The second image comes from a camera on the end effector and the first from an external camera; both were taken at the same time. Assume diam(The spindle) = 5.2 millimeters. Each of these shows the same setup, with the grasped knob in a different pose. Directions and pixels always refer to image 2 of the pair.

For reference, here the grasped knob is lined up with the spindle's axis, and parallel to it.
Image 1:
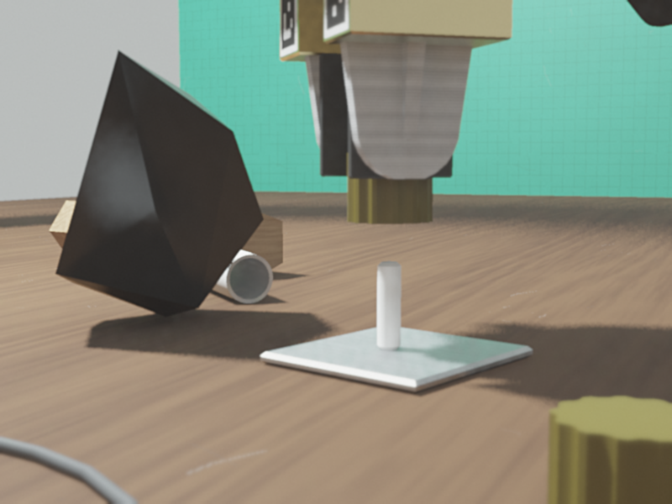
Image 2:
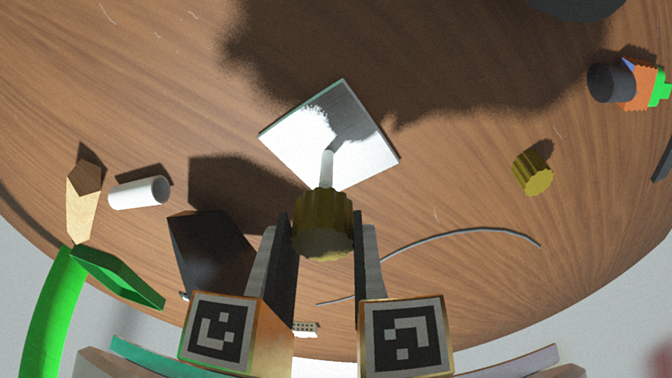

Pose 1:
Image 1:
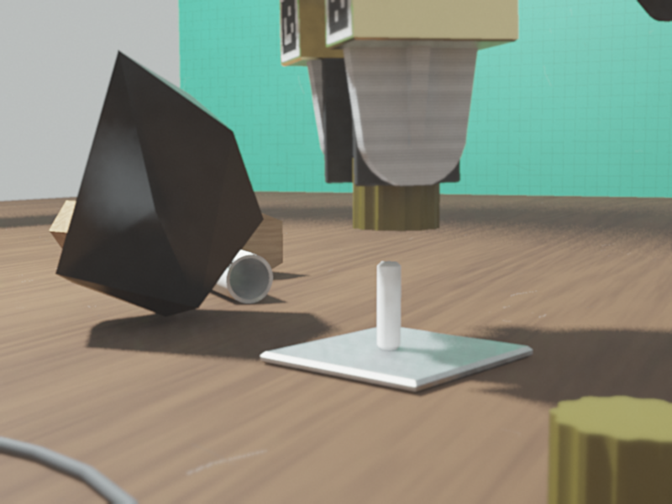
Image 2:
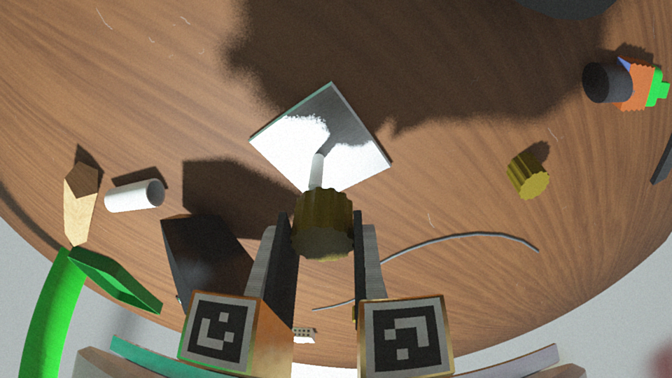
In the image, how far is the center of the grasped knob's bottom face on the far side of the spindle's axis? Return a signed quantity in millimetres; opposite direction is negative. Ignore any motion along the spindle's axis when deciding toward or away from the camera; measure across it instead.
-1

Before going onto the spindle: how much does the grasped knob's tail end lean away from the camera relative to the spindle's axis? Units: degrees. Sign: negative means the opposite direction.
0.0

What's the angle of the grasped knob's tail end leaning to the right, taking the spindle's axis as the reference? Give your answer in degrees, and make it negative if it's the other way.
0.0
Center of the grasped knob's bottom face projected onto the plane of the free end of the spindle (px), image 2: [325, 190]
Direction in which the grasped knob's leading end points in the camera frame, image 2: [0.02, -0.69, 0.72]
